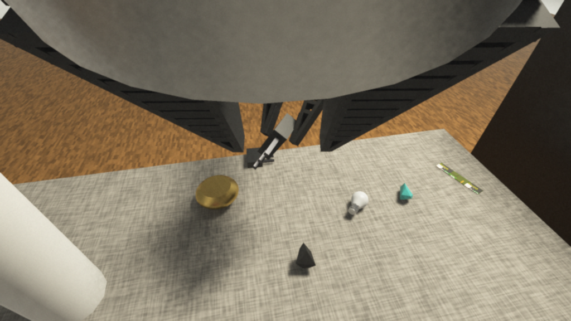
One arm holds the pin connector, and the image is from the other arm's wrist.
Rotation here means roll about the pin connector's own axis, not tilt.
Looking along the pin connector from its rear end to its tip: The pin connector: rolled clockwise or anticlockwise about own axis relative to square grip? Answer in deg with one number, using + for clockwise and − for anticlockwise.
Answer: -30
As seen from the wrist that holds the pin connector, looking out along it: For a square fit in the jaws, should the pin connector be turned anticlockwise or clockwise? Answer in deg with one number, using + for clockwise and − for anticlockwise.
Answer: 30
